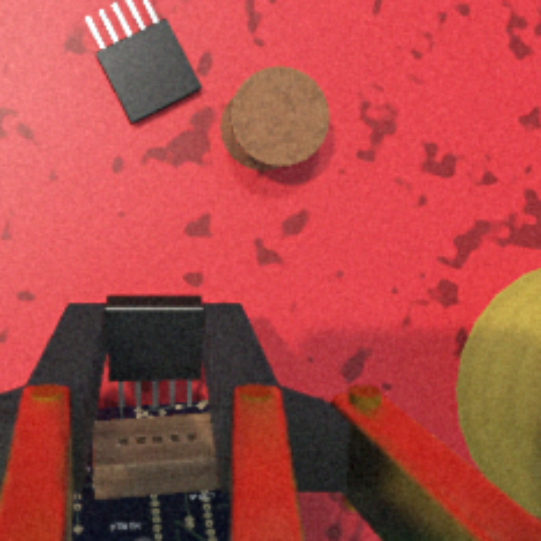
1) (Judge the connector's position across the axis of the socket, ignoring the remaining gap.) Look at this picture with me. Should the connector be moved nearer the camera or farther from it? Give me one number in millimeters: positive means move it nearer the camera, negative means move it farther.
+6.5 mm

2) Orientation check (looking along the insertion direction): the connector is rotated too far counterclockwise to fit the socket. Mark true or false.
False

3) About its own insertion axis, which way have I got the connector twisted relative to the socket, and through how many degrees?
Clockwise, through 6 degrees.

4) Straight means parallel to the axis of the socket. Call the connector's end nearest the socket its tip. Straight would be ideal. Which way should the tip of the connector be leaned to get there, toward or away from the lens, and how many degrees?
Away from the lens, 3°

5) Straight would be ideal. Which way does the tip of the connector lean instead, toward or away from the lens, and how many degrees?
Toward the lens, 3°

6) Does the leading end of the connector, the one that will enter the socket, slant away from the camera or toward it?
toward
